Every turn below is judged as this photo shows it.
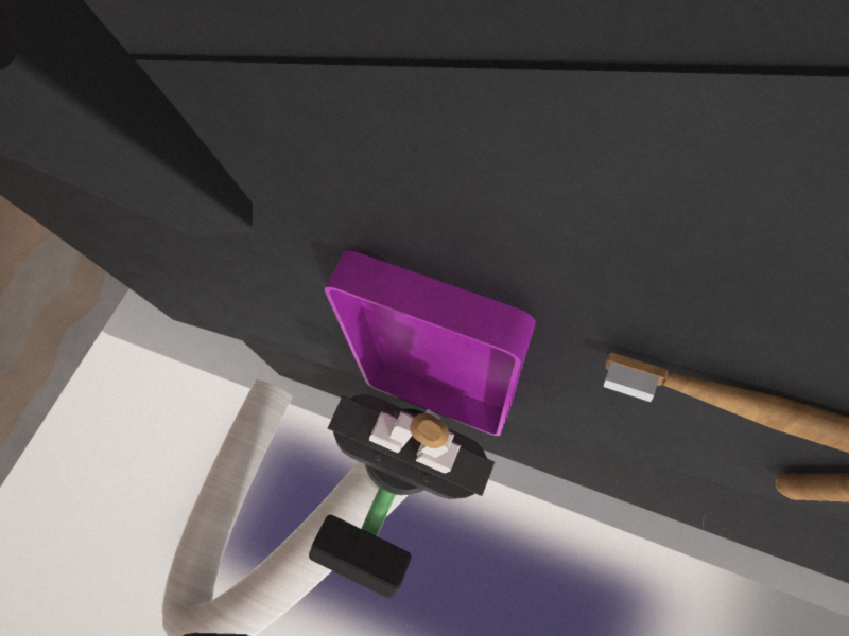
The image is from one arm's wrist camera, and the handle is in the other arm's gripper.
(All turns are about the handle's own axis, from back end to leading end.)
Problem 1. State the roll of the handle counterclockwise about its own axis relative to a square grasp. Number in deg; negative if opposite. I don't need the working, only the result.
-9
